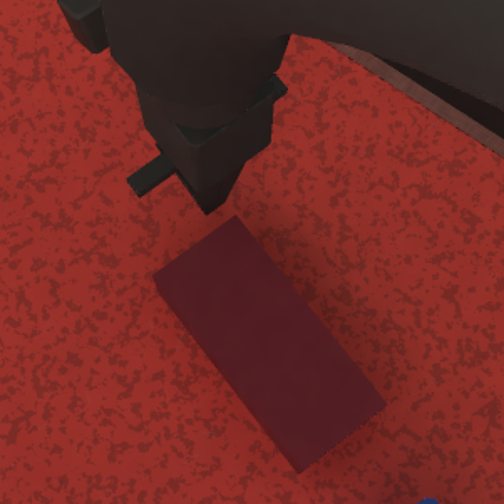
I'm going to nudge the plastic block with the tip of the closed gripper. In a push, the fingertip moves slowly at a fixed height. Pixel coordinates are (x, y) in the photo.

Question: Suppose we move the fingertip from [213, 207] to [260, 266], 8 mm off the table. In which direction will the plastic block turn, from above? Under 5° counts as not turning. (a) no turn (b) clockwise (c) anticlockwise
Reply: b
